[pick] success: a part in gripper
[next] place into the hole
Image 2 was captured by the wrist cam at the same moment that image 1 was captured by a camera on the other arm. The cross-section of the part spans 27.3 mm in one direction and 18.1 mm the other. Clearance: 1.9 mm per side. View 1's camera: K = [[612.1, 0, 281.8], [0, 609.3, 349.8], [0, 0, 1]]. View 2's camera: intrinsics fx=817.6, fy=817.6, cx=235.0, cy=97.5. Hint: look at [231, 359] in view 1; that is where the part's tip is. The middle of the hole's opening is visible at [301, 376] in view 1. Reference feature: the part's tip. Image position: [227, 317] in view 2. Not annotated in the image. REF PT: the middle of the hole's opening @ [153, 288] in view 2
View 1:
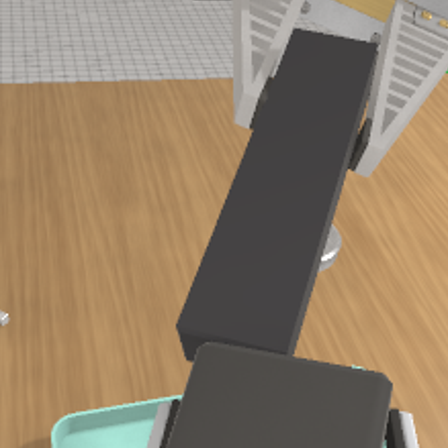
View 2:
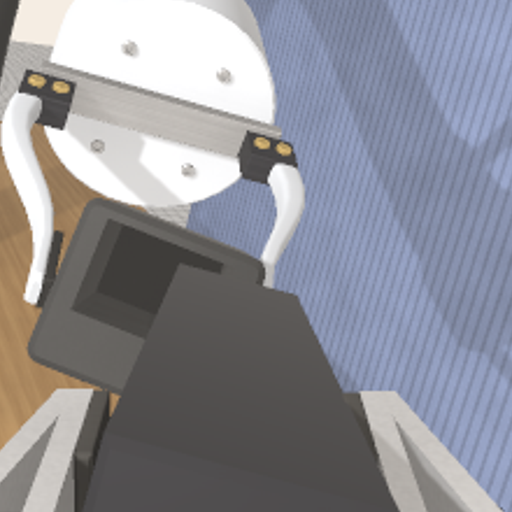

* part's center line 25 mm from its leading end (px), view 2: [227, 343]
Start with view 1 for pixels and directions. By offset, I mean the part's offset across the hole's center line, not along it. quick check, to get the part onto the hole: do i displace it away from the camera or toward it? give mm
toward the camera, 4 mm
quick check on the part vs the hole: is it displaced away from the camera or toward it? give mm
away from the camera, 4 mm
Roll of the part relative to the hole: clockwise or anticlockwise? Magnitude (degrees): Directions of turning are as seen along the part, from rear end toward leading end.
6° anticlockwise
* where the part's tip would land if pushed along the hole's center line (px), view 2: [227, 317]
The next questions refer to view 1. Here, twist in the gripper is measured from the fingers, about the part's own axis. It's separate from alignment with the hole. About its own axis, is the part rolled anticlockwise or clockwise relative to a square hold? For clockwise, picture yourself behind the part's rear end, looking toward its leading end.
clockwise
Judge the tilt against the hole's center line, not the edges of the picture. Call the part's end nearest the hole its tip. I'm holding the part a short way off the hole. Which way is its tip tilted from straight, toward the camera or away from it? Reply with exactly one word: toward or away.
toward
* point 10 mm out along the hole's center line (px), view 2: [151, 292]
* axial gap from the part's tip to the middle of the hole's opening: 1 mm
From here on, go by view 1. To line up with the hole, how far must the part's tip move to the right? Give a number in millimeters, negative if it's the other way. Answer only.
18
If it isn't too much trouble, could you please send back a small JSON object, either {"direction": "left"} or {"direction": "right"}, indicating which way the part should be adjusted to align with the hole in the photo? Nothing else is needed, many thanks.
{"direction": "right"}
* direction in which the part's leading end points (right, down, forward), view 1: [-0.26, 0.86, -0.43]
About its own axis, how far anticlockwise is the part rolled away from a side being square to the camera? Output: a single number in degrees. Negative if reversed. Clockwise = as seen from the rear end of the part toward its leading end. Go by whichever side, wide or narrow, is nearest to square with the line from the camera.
-11
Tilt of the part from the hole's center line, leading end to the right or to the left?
left
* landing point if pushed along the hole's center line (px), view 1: [230, 363]
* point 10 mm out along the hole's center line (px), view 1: [310, 339]
